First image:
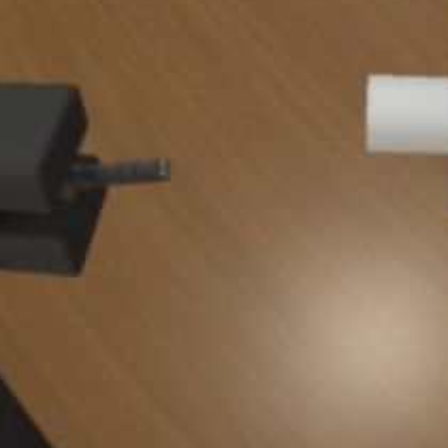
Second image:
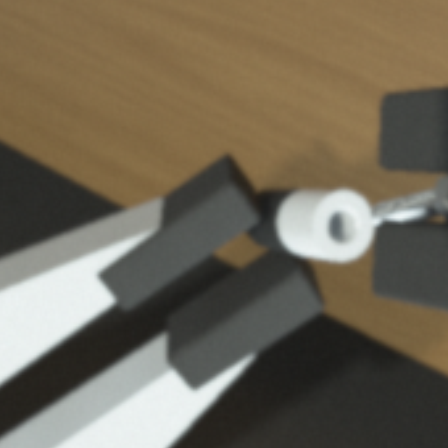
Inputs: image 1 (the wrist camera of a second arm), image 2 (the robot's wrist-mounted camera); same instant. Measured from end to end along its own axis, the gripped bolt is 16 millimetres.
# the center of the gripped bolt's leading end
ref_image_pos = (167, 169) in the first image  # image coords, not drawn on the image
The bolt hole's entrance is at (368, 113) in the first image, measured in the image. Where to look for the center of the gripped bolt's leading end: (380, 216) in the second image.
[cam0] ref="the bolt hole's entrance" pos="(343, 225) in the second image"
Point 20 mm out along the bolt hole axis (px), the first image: (212, 108)
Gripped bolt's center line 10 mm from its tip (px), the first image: (96, 175)
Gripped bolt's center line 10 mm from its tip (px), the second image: (431, 204)
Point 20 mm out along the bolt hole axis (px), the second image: (425, 234)
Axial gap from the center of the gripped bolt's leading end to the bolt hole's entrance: 24.3 mm
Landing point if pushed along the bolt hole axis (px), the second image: (284, 208)
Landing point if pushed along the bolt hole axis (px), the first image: (365, 177)

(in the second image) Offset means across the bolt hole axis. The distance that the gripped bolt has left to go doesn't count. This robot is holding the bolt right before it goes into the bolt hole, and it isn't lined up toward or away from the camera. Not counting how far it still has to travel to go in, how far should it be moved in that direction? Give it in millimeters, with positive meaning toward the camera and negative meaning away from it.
-9.3 mm

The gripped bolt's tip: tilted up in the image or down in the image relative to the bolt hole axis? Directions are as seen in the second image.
Down

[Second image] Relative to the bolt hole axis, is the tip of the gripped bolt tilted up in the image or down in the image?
Down

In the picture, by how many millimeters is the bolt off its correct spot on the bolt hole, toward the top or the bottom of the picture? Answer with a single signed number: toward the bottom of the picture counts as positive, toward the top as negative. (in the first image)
+7.9 mm
